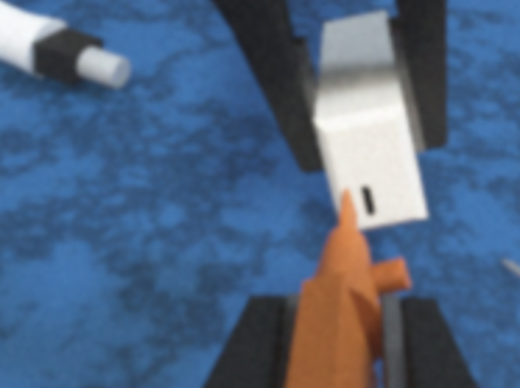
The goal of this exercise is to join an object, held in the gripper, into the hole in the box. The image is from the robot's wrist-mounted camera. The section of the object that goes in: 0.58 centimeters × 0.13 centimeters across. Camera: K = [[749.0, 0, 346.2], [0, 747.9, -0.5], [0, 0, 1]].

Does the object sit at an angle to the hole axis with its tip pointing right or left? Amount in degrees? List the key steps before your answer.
Tip at (350, 202)
30 mm back along its center line: (342, 317)
If it were straight, that would be at (351, 326)
The difference has a component of 8.4 px left
At about 7.92 px/mm, that's 8.4 / 7.92 = 1.1 mm
Its tail end leans asin(1.1 / 30) = 2° that way, so its tip points right
Answer: Right, 2°
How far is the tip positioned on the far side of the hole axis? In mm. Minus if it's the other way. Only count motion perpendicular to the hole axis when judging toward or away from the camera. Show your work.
Tip at (350, 202), hole at (368, 200)
Gap along the axis ≈ 11.4 mm
Pushed straight in, it lands at (349, 169)
Its miss has a component of 31.3 px toward the camera
Scale that way ≈ 4.97 px/mm
Offset = 31.3 / 4.97 = 6.3 mm
Answer: -6.3
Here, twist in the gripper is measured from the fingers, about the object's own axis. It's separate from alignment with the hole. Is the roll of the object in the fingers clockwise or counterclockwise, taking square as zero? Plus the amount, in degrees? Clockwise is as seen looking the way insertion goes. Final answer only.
Counterclockwise, 18°
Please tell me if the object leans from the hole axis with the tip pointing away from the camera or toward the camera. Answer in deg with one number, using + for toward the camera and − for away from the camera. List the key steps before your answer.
If it were straight, the object would be seen about 30° from end-on
It's seen about 28° from end-on
Its tail end leans 30 - 28 = 2° toward the camera, so its tip points away from the camera
Answer: -2
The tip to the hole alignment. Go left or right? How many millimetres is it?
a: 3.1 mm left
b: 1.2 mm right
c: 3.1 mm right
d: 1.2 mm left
c
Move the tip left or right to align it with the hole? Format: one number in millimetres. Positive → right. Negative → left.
+3.1
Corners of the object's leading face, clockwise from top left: (341, 188), (349, 186), (359, 217), (351, 219)
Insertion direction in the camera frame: [0.00, -0.26, 0.97]
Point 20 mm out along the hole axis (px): (372, 267)
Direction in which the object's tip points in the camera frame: [0.04, -0.22, 0.97]
